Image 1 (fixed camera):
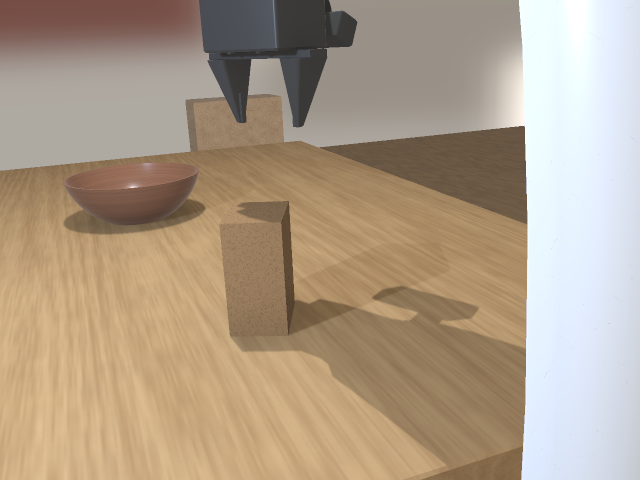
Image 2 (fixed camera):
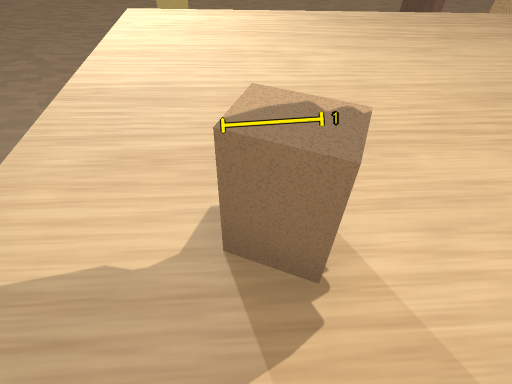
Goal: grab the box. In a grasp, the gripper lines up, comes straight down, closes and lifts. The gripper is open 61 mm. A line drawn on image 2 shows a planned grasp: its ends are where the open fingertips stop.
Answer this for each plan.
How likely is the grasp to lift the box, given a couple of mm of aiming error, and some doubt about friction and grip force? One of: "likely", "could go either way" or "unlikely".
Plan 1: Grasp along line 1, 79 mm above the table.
unlikely
